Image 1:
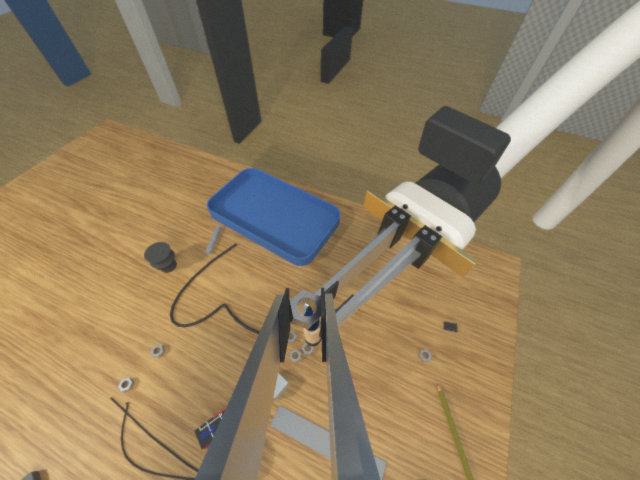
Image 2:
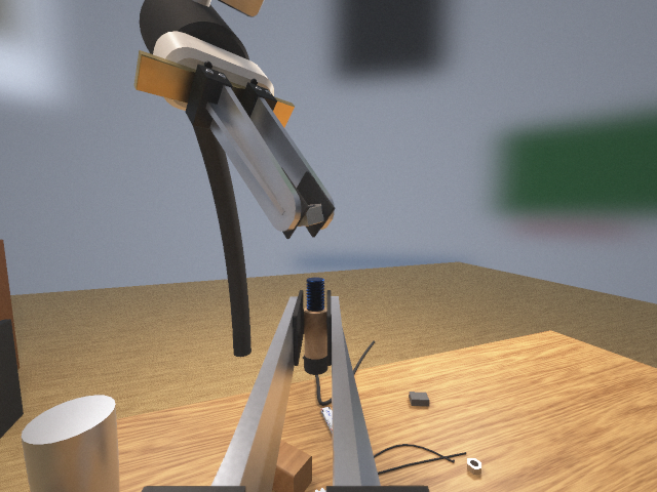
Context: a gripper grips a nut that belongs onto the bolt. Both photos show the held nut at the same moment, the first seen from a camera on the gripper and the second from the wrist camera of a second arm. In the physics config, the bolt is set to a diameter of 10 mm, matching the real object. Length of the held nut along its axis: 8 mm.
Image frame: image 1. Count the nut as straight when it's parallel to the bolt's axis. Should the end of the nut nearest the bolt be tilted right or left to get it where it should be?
right
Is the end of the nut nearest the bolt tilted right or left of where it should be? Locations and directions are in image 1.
left
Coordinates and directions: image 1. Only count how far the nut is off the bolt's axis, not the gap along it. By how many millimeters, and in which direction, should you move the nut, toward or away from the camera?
8 mm away from the camera
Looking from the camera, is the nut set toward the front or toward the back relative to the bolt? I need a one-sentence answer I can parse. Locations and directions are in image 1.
It is set toward the front.
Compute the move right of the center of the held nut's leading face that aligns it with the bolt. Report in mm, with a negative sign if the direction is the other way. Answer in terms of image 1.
+4
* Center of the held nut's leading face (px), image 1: x=303, y=312
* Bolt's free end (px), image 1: x=311, y=316
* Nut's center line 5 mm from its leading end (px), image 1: x=305, y=309
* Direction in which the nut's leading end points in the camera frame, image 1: [-0.24, 0.55, 0.80]
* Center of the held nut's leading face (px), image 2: x=309, y=222
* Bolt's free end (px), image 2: x=315, y=279
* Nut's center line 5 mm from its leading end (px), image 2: x=307, y=213
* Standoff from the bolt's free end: 30 mm
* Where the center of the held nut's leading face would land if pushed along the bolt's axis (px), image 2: x=309, y=276
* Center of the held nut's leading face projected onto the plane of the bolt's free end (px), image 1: x=305, y=329
